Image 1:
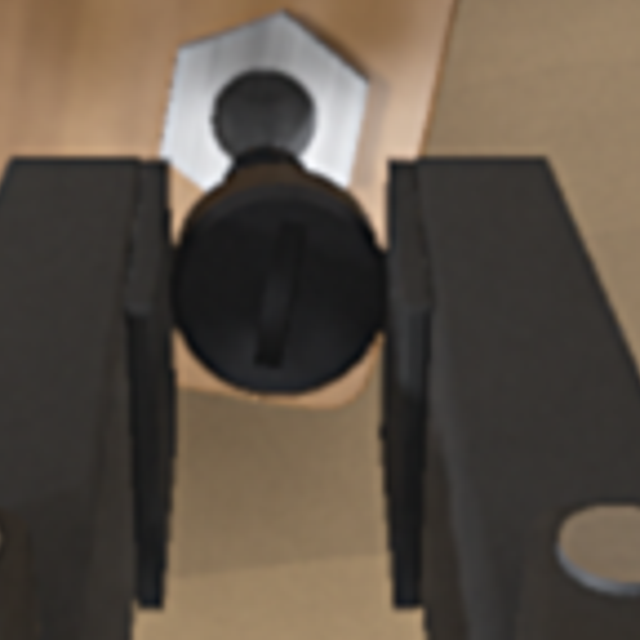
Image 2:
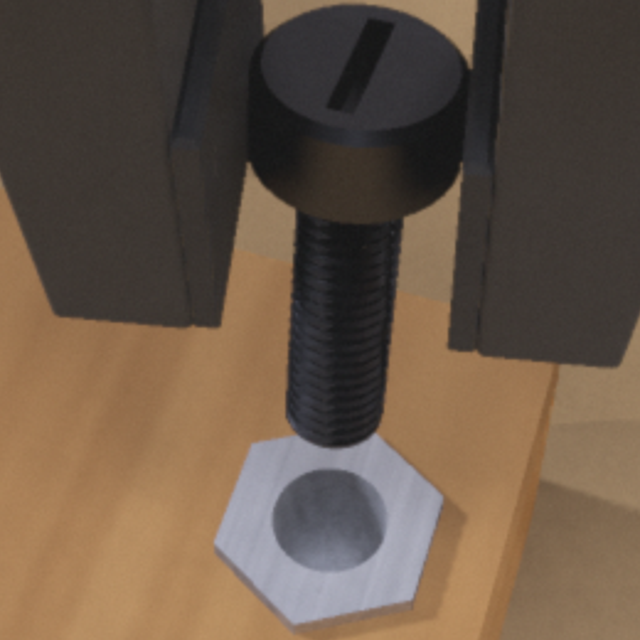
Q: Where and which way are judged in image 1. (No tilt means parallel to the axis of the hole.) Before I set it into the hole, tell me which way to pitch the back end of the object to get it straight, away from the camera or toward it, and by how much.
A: Away from the camera by 9°
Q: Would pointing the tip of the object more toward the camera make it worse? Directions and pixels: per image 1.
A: No
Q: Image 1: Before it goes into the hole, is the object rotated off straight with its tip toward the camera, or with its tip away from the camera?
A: It's rotated with its tip away from the camera.
